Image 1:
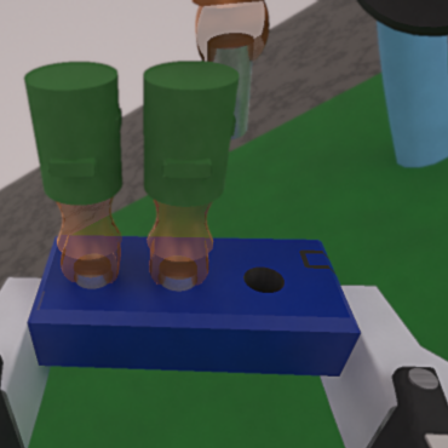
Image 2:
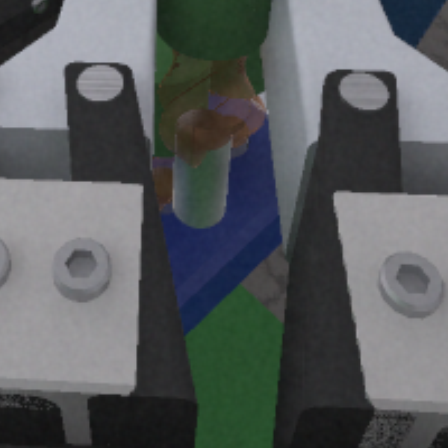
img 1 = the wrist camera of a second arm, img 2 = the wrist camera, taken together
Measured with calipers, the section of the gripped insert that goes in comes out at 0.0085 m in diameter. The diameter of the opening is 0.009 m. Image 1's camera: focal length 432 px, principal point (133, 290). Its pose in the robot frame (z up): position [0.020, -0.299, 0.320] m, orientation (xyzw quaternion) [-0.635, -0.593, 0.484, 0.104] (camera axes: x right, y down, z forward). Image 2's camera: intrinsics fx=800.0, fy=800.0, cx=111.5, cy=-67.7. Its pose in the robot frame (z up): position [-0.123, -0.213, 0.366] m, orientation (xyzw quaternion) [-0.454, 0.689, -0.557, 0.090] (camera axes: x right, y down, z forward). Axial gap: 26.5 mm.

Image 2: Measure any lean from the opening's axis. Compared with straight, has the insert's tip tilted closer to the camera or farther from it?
Closer to the camera.
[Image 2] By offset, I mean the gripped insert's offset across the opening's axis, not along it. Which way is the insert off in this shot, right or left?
It's off to the right.
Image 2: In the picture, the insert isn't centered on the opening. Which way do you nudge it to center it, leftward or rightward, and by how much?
Leftward, 19.0 mm
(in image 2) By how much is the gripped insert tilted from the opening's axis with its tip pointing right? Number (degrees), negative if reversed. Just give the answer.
-1
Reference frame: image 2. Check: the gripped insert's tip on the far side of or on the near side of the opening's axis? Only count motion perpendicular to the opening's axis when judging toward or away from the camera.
near side
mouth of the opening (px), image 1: (263, 279)
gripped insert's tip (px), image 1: (226, 130)
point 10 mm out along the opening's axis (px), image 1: (272, 243)
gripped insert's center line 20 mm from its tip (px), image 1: (230, 25)
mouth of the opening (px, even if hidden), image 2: (89, 254)
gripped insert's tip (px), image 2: (198, 207)
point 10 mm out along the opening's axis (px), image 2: (87, 225)
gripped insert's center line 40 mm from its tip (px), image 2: (212, 9)
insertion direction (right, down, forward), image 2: [0.03, 0.77, 0.64]
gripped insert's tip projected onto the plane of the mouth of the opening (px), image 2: (192, 288)
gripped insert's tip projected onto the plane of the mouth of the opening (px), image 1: (213, 233)
